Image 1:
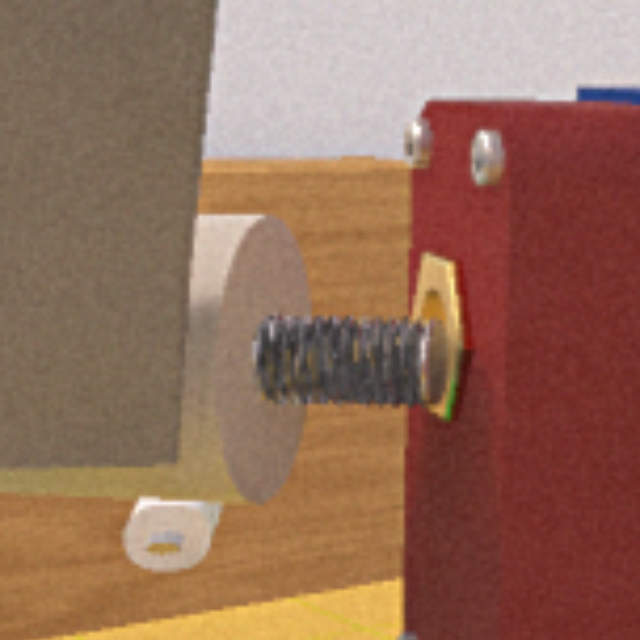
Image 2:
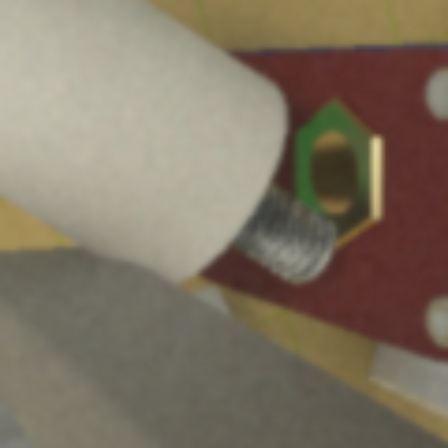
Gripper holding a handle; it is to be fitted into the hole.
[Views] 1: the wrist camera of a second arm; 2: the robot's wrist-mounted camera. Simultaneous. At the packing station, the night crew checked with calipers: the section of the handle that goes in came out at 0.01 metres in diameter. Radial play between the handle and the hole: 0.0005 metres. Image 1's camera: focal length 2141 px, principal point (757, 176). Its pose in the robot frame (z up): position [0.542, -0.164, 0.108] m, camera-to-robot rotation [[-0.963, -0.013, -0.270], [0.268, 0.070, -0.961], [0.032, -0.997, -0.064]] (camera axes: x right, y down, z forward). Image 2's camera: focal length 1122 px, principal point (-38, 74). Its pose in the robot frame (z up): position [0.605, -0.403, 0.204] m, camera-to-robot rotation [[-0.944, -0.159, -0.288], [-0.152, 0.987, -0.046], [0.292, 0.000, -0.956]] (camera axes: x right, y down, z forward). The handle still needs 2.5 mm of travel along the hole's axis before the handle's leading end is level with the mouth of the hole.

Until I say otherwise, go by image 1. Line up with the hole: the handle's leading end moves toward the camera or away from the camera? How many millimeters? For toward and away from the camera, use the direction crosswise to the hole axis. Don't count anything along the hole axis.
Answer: away, 10.4 mm
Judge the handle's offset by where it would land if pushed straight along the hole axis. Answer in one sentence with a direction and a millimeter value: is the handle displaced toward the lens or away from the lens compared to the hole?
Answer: It is displaced 10.4 mm toward the lens.
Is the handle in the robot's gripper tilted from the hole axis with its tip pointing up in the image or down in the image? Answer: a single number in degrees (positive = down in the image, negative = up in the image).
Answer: 3
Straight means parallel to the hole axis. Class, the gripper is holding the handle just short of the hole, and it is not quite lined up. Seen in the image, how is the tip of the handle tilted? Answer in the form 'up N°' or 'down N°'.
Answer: down 3°
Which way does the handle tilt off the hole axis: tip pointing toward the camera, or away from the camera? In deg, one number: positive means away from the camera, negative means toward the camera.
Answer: -31
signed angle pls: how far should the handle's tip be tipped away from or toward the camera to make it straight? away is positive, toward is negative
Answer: +31°
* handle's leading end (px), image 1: (438, 362)
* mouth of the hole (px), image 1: (433, 336)
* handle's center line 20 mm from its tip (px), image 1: (258, 358)
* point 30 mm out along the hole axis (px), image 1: (160, 344)
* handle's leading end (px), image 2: (311, 251)
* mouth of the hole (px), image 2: (333, 172)
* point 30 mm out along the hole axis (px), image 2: (129, 178)
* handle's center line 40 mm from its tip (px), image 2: (73, 99)
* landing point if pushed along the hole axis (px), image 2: (327, 250)
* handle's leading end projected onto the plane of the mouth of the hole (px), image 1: (460, 361)
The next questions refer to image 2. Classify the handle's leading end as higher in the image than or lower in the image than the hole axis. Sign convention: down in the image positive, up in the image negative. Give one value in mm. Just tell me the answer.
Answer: 10.4
